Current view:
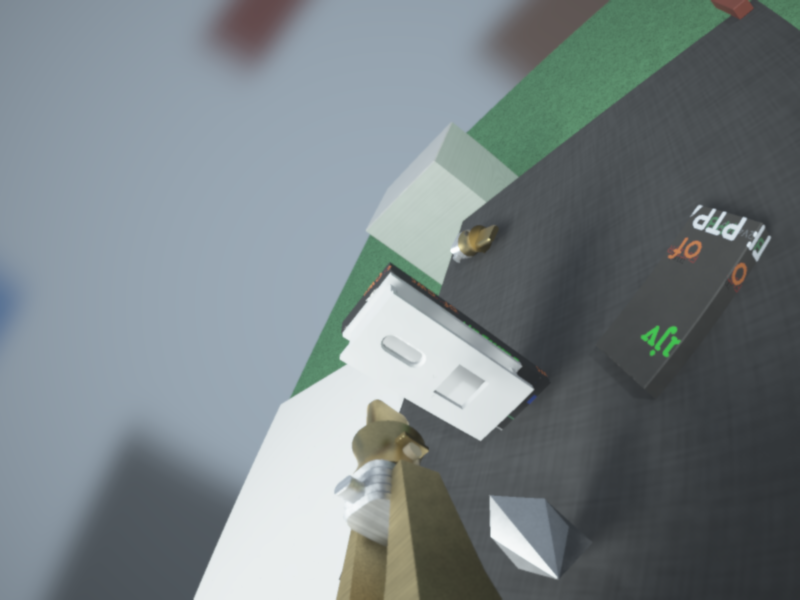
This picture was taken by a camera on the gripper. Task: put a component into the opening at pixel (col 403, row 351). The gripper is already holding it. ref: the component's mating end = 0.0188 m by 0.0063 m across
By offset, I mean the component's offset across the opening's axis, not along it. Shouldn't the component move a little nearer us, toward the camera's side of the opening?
Yes
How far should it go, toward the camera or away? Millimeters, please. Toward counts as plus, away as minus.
+9 mm
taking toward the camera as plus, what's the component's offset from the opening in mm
-9 mm
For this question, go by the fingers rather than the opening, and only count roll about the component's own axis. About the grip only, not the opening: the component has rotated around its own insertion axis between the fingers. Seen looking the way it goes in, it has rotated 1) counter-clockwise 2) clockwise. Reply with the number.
2
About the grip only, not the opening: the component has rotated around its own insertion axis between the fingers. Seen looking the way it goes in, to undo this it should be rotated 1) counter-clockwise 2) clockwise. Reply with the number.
1
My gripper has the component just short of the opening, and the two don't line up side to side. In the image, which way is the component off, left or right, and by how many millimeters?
Left, 8 mm
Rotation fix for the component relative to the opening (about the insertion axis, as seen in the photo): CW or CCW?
CCW
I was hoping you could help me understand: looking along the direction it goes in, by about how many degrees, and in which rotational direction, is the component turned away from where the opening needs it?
5° clockwise
